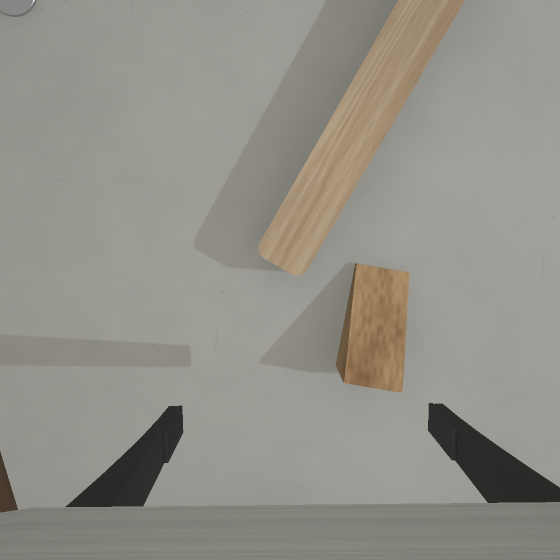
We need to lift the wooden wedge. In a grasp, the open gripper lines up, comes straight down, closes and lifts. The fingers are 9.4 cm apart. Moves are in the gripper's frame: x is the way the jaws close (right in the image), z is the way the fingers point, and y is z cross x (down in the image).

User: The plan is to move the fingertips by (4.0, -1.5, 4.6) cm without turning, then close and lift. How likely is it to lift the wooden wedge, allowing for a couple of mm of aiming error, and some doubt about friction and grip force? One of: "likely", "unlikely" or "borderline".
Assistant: borderline

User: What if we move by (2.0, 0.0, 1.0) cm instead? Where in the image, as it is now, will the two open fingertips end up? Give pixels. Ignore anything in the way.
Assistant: (236, 407) and (465, 405)

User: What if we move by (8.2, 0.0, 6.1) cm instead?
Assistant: (362, 366) and (535, 364)

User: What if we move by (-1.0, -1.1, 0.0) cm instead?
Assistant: (154, 390) and (401, 388)

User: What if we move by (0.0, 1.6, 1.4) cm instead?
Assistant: (192, 440) and (414, 438)
